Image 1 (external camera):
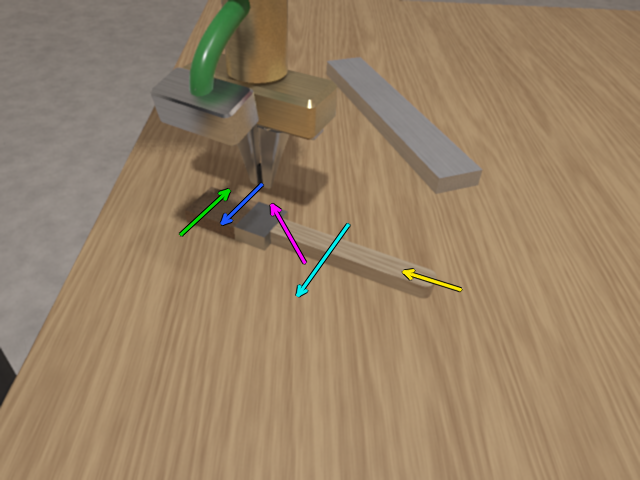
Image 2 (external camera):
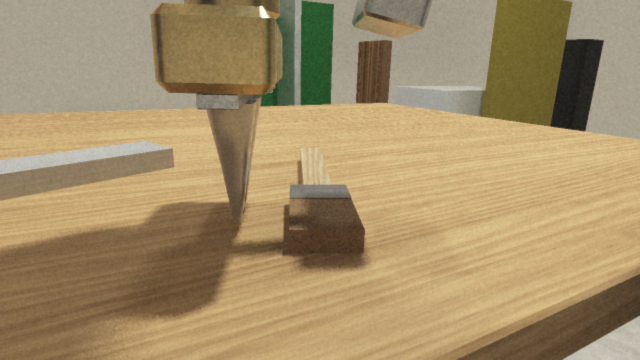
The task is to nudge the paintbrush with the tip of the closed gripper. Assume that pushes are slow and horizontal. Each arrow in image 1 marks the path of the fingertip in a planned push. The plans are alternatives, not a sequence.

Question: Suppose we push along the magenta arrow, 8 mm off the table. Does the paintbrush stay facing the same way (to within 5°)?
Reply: Yes

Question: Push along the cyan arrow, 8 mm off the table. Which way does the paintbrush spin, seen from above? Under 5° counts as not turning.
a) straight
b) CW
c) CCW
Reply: b

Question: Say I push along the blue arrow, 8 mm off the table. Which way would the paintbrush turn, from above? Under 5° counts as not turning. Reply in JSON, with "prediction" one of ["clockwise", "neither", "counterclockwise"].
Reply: {"prediction": "counterclockwise"}
